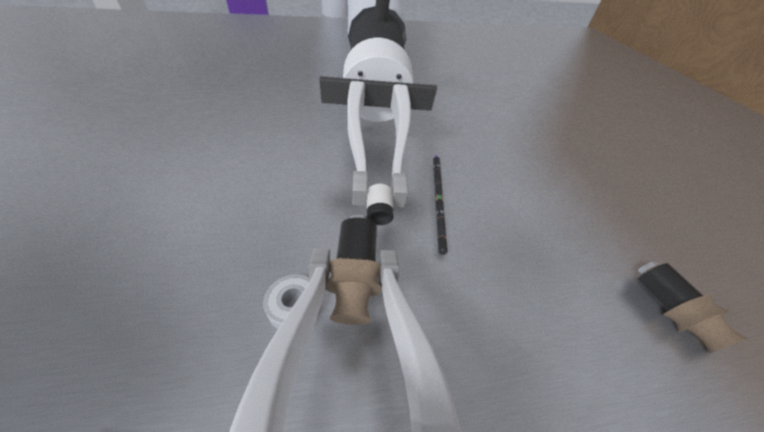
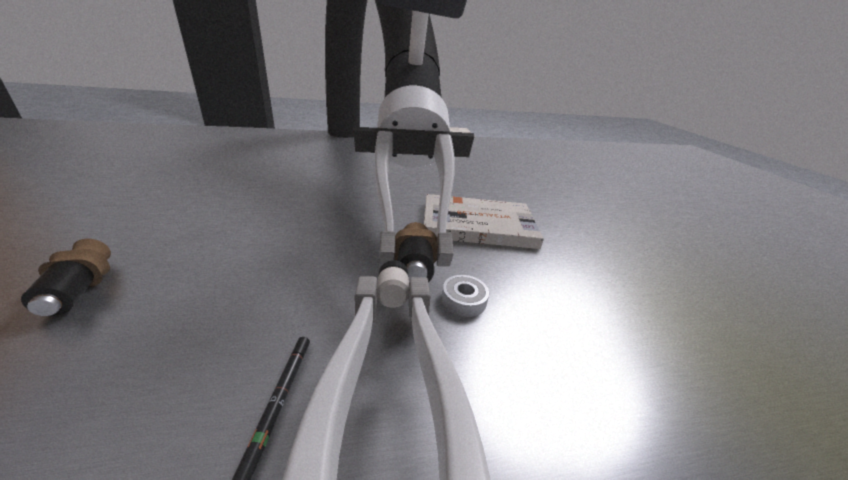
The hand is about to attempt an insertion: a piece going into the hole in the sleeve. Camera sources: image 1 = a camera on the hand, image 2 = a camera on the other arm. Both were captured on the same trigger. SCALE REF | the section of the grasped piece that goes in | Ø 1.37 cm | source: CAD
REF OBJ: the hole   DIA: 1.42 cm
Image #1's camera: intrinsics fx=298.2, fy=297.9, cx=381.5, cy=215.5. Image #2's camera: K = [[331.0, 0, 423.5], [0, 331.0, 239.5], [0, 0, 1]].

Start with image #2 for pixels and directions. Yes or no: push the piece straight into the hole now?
No. Tilt the piece's rear end 3° left, pivoting on its leading end. Shift the piece 13.2 mm left and 2.2 mm towards the camera. Then guide it straight in.
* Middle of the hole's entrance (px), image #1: (380, 218)
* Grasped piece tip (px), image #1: (359, 219)
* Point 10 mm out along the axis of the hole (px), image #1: (380, 231)
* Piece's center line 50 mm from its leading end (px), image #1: (352, 294)
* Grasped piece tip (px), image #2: (415, 274)
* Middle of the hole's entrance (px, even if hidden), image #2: (393, 273)
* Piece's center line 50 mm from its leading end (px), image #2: (415, 242)
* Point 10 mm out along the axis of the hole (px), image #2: (393, 265)
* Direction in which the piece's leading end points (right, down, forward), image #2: [0.02, 0.39, -0.92]
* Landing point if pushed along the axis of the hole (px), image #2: (415, 275)
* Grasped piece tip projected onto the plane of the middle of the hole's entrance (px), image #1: (359, 218)
